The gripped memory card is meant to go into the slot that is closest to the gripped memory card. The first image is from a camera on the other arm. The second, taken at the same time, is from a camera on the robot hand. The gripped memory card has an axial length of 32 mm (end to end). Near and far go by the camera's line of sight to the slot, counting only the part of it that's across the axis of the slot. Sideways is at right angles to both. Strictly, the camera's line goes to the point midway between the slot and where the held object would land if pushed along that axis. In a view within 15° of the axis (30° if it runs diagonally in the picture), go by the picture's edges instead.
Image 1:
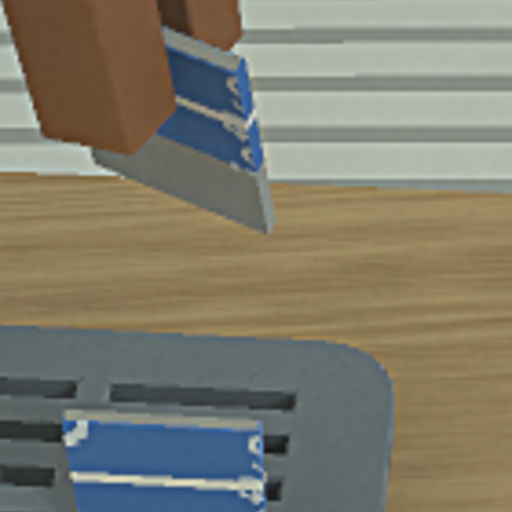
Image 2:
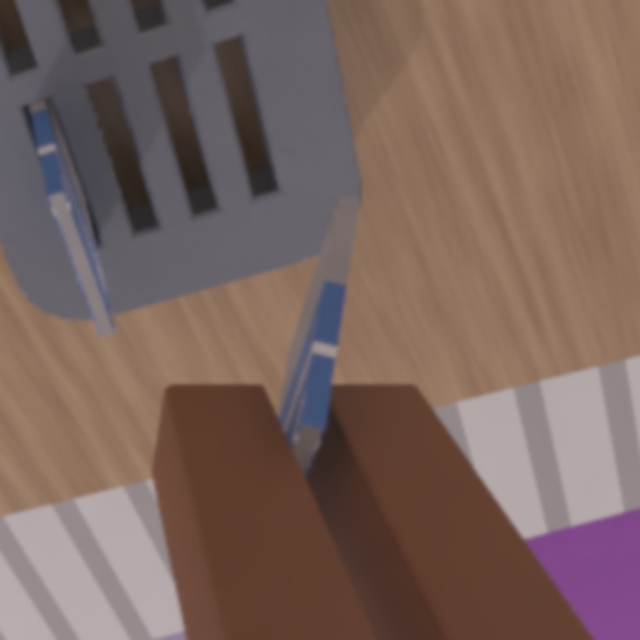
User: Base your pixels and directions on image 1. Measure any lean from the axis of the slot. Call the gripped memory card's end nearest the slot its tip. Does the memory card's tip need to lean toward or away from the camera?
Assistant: It needs to lean toward the camera.
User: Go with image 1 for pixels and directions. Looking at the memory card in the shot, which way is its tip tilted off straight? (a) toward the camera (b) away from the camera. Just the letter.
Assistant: b
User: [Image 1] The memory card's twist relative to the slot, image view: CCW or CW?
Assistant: CW
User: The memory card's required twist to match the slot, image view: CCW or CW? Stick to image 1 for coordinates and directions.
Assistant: CCW
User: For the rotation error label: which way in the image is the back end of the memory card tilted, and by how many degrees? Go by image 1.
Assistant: Left, 6°
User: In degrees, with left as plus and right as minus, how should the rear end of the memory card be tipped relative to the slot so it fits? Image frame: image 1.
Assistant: -6°
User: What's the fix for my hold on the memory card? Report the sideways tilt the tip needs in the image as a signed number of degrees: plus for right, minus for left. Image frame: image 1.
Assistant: -6°
